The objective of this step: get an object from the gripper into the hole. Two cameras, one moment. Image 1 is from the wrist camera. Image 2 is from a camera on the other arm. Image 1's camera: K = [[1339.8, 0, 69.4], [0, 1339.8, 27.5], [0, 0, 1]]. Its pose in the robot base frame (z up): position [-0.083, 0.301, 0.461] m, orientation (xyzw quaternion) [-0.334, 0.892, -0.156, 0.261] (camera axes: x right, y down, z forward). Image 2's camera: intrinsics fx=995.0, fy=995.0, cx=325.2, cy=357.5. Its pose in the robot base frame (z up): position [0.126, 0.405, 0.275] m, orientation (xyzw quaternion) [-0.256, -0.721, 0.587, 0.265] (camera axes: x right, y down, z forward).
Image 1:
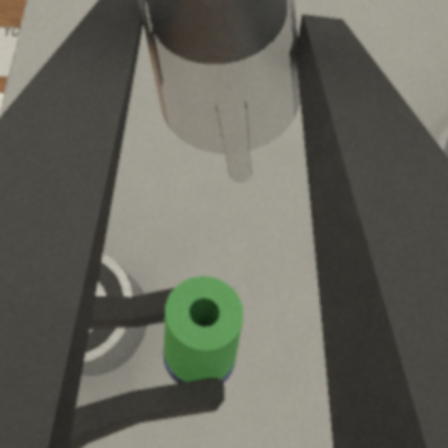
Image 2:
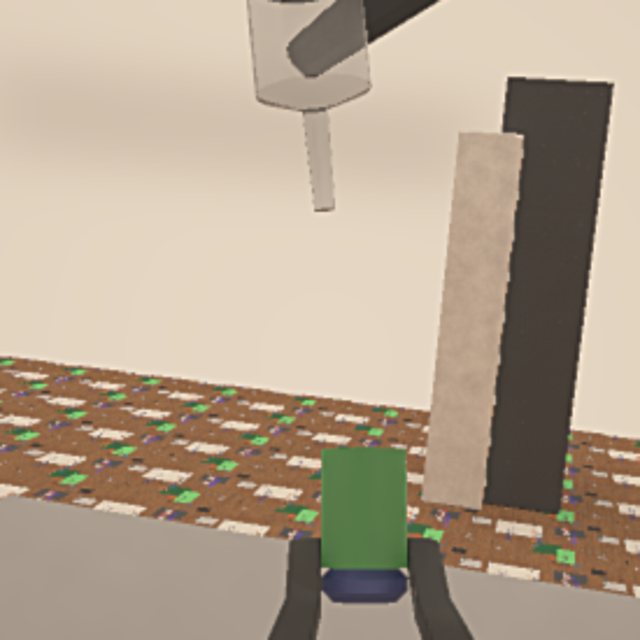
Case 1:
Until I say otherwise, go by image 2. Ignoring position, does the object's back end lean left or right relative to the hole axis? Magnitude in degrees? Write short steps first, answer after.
Tip at [324, 210]
30 mm back along its center line: [308, 39]
If it were straight, that would be at [324, 47]
The difference has a component of 15.9 px left
At about 5.67 px/mm, that's 15.9 / 5.67 = 2.8 mm
Its back end leans asin(2.8 / 30) = 5° that way, so its tip points right
=> 5° left
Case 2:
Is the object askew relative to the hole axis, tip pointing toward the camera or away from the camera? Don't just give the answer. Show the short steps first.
Tip at [324, 210]
30 mm back along its center line: [308, 39]
If it were straight, that would be at [324, 47]
The difference has a component of 10.9 px toward the camera
At about 2.66 px/mm, that's 10.9 / 2.66 = 4.1 mm
Its back end leans asin(4.1 / 30) = 8° that way, so its tip points away from the camera
=> Away
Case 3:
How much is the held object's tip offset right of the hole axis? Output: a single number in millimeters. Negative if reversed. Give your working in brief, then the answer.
Tip at [324, 210], hole at [363, 450]
Gap along the axis ≈ 41.8 mm
Pushed straight in, it lands at [324, 451]
Its miss has a component of 38.8 px left
Scale that way ≈ 6.06 px/mm
Offset = 38.8 / 6.06 = 6.4 mm
=> -6.4
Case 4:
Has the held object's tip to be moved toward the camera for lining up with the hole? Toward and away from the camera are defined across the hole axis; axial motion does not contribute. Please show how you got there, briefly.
Image 2: tip at [324, 210], hole at [363, 450]
Image 1: tip at [240, 172], hole at [204, 312]
Let g be the gap along the axis, d the offset away from image 2's camera, and s the offset to the right in image 2
s ≈ -6.4 mm
In image 2 it looks 41.5 mm out along the axis: 1.0 g - 0.06 d = 41.5
In image 1 it looks 3.0 mm across the axis (right is positive): 0.99 d + 0.12 s = 3.0
Solving: g = 41.7 mm, d = 3.8 mm
=> Yes
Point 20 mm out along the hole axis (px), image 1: [209, 267]
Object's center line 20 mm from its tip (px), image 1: [230, 97]
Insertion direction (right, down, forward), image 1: [0.04, 0.55, 0.83]
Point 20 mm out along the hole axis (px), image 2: [362, 329]
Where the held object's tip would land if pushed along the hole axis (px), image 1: [225, 279]
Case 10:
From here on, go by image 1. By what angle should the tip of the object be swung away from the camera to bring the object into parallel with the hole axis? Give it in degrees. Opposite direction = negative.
4
